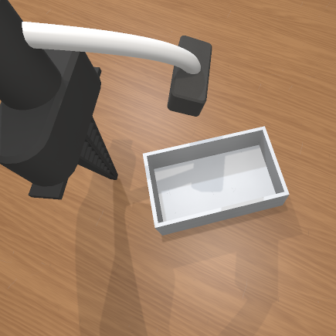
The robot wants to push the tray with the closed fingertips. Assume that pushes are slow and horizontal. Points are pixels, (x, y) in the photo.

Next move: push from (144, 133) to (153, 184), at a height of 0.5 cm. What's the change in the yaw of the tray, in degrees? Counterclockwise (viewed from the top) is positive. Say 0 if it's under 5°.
17
